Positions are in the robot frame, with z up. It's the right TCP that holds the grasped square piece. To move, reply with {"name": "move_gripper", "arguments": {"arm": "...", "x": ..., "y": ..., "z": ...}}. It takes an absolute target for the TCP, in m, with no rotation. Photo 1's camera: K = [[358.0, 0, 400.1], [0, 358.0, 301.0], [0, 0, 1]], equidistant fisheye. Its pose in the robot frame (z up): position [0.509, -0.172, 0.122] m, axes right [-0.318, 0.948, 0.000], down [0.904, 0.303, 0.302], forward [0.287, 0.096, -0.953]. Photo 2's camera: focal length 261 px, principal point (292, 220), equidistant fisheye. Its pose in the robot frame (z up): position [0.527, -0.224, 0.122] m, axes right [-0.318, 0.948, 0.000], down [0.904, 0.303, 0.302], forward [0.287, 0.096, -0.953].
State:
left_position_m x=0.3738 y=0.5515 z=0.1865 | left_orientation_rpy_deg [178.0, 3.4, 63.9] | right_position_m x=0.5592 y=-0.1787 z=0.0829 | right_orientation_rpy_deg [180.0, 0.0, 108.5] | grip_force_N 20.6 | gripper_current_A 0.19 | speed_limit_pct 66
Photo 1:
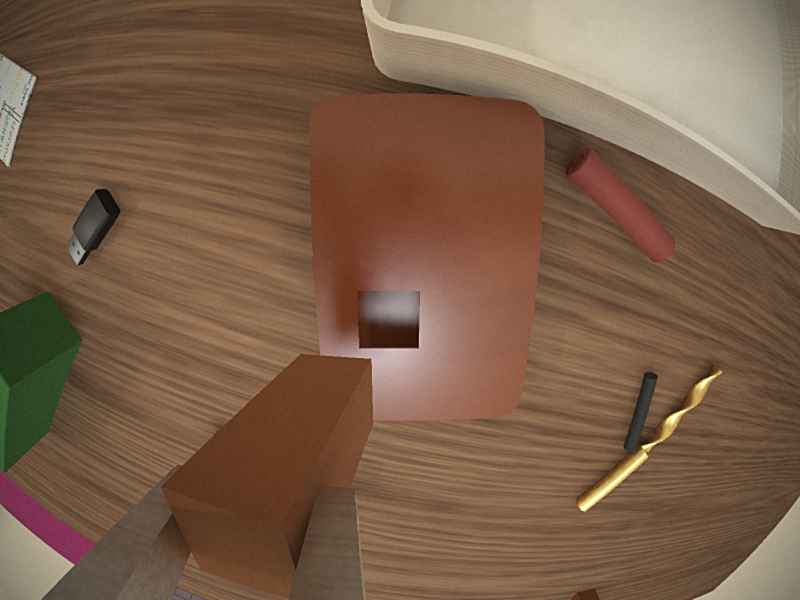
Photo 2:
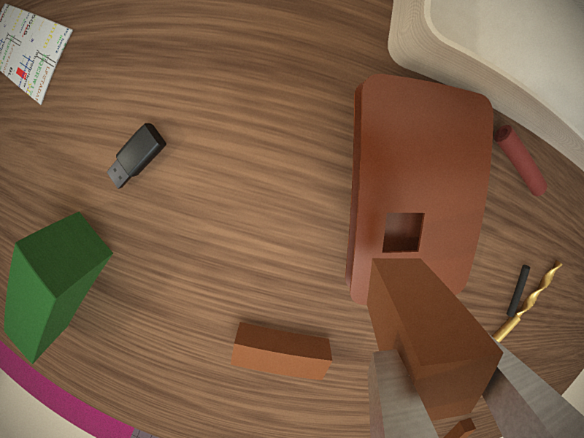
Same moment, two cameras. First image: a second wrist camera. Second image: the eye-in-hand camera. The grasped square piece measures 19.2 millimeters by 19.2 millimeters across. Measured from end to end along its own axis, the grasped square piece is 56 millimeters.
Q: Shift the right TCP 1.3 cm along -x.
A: {"name": "move_gripper", "arguments": {"arm": "right", "x": 0.5462, "y": -0.1787, "z": 0.0829}}
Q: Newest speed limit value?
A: 66%
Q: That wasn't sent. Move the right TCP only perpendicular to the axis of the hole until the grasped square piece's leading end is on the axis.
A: {"name": "move_gripper", "arguments": {"arm": "right", "x": 0.5453, "y": -0.1695, "z": 0.0829}}
